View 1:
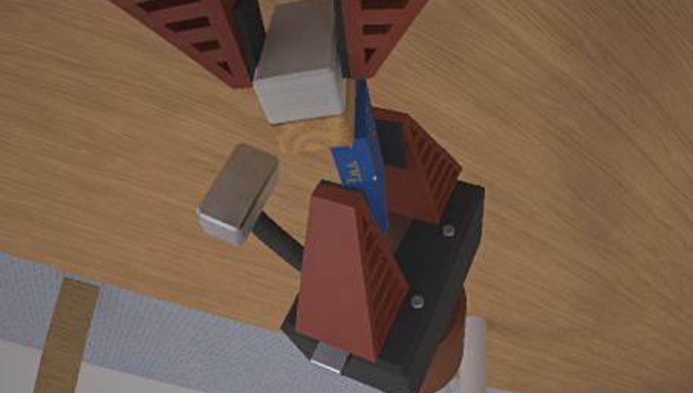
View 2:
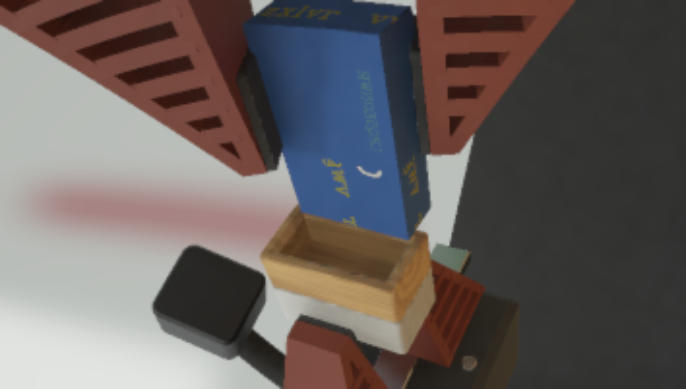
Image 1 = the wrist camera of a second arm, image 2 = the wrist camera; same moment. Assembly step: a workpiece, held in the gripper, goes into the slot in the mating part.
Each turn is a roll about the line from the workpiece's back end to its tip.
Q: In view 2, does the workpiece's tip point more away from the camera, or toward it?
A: Away
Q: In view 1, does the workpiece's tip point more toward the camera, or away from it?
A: Toward
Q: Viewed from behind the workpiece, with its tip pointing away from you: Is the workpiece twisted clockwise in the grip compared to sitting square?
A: Yes
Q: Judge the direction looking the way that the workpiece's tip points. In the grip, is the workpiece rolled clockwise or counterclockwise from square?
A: Clockwise
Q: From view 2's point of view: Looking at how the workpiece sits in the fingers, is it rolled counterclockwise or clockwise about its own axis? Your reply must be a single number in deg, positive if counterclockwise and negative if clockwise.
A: -26
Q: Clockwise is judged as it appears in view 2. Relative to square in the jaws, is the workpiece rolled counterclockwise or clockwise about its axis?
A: Clockwise
